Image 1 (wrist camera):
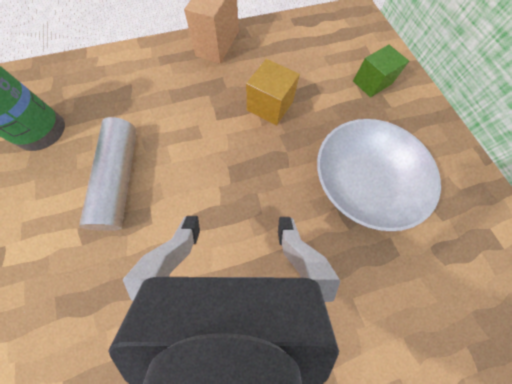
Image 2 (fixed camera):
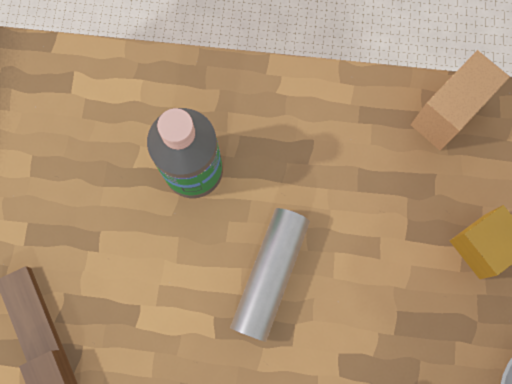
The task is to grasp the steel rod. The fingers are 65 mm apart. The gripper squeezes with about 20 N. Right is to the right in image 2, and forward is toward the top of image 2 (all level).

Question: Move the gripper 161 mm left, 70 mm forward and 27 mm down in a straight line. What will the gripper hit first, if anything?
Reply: Nothing
